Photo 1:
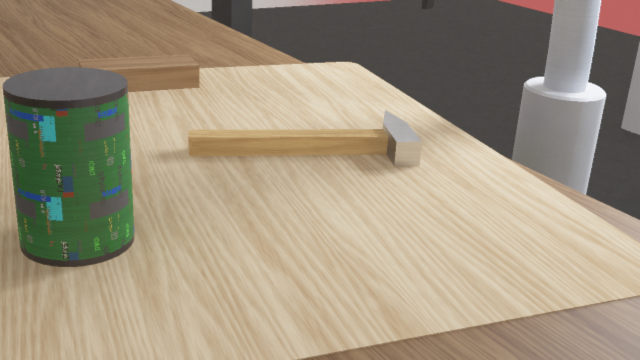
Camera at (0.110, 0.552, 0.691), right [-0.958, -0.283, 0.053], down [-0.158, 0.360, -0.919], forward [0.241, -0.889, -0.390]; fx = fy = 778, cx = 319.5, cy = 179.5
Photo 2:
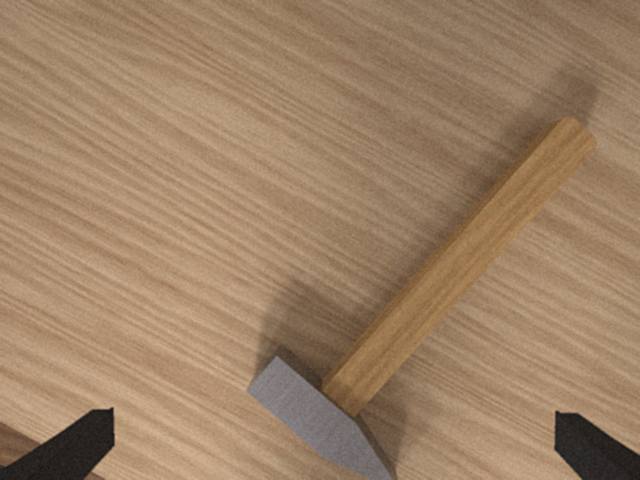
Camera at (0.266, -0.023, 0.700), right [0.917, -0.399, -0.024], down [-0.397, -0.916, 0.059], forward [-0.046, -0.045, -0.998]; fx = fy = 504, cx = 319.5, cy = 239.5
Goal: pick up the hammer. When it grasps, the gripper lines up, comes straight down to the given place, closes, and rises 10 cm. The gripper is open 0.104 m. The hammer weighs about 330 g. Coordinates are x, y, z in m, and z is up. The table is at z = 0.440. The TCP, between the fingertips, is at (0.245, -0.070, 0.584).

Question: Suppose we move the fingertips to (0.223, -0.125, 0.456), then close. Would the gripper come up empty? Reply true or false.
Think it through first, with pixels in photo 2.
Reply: Open fingertips: (230, 431) and (439, 433)
Their height above the table: 0.016 m
Way in: clear.
The fingers overlap it by 0.007 m from their tips.
Width at the pads: 0.035 m
Once gripped, the pads press on it about 10° from head-on.
Weight: about 330 g
Center of mass: (334, 395), 0.017 m horizontally from the middle of where it's gripped
The pads can hold that.
Answer: false
